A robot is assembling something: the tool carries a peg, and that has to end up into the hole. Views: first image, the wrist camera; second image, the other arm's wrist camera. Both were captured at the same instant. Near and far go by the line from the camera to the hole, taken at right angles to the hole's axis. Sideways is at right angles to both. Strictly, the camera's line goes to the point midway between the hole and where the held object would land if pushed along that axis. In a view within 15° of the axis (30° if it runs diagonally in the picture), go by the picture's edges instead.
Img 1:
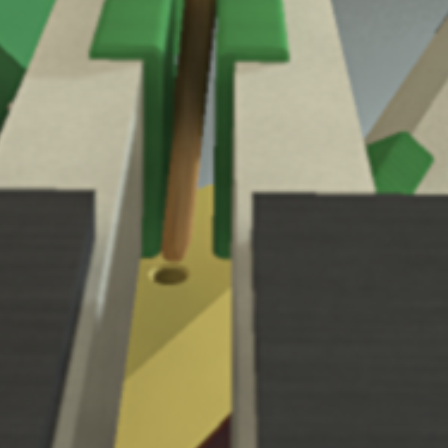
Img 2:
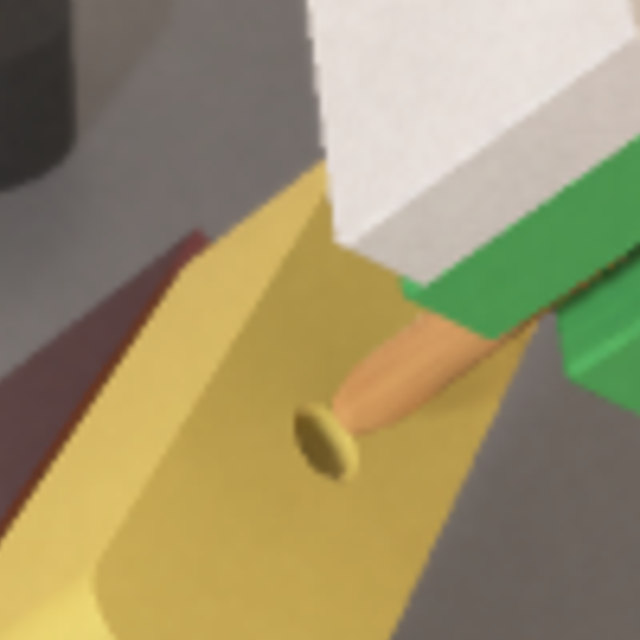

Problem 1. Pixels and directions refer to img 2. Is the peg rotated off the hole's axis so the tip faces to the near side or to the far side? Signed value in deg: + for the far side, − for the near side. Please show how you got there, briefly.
Tip at (350, 414)
10 mm back along its center line: (456, 334)
If it were straight, that would be at (467, 335)
The difference has a component of 7.8 px to the near side
At about 9.09 px/mm, that's 7.8 / 9.09 = 0.9 mm
Its back end leans asin(0.9 / 10) = 5° that way, so its tip points to the far side
=> 5
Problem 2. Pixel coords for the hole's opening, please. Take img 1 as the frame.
(169, 274)
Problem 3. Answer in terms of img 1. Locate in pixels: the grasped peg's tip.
(173, 256)
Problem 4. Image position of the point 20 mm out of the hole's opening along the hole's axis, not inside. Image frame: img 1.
(170, 131)
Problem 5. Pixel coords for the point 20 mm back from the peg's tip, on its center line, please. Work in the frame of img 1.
(188, 112)
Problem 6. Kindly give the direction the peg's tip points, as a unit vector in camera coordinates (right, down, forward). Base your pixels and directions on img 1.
[-0.11, 0.97, 0.20]
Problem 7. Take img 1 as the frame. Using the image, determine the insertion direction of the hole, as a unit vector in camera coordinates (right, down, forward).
[-0.02, 0.97, 0.23]
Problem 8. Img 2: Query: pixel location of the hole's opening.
(326, 442)
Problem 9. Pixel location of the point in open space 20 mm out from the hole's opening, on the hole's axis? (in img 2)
(564, 282)
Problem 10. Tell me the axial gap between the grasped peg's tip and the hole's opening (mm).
2.7
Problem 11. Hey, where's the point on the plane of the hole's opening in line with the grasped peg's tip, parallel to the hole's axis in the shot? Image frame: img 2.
(320, 435)
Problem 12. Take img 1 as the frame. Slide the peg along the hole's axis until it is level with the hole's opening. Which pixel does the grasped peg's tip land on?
(172, 275)
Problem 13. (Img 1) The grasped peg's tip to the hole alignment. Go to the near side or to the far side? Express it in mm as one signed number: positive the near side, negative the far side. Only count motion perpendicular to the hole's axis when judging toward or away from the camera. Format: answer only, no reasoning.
-0.4
